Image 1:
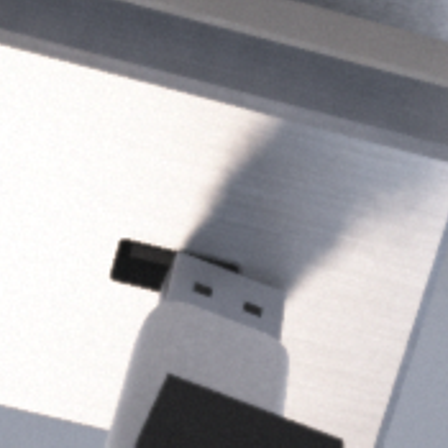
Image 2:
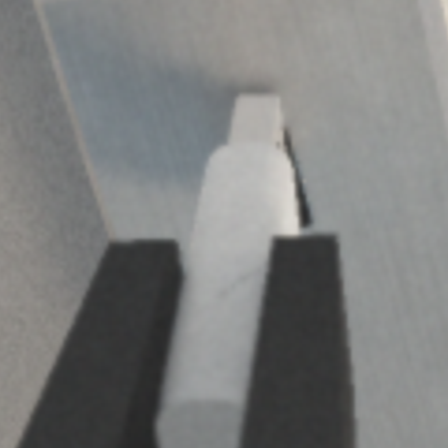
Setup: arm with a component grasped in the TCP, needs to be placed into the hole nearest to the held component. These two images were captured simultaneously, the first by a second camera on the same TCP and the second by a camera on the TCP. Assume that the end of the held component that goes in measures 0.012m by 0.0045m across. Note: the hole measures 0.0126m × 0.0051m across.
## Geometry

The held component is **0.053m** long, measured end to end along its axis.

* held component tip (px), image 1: (224, 289)
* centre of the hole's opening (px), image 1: (174, 273)
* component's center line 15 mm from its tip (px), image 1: (208, 370)
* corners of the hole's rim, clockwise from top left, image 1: (119, 235), (240, 266), (227, 309), (107, 280)
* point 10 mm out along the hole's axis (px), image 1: (160, 324)
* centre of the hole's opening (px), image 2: (277, 181)
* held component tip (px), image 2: (263, 143)
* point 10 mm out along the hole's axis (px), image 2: (271, 230)
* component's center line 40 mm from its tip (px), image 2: (230, 373)
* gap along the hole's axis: 1 mm
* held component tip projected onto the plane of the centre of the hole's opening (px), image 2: (264, 139)
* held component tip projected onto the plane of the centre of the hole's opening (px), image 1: (225, 284)

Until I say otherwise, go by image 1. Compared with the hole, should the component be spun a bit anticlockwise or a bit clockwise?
anticlockwise

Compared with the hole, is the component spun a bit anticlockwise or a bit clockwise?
clockwise

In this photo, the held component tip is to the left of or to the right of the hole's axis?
right

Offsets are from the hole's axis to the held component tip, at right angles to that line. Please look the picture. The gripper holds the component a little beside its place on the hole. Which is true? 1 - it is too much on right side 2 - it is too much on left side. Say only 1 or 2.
1

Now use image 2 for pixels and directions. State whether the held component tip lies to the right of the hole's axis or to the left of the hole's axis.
left

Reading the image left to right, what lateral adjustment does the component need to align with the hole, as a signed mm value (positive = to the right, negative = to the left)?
+2 mm
